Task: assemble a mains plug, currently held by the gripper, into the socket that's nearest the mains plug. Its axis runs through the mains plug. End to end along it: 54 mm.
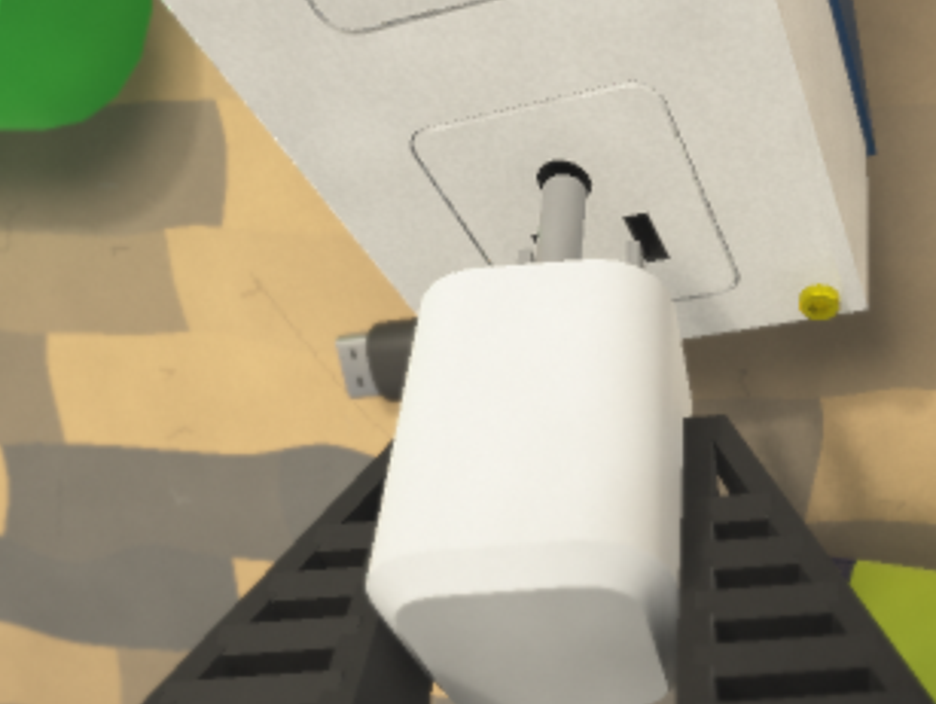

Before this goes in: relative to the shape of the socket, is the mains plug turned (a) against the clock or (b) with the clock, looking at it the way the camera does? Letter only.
b

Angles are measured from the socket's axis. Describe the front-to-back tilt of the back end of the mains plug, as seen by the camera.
Leaning toward the camera

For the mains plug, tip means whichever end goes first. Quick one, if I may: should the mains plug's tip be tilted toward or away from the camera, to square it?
Toward

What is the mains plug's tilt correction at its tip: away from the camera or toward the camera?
The tip needs 3° toward the camera.

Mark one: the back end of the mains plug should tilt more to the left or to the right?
left

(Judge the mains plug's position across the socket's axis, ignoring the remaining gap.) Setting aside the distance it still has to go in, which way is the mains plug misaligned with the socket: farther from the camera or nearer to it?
Nearer

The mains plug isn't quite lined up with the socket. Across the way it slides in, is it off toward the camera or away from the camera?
toward

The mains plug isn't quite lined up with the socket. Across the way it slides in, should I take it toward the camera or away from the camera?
away
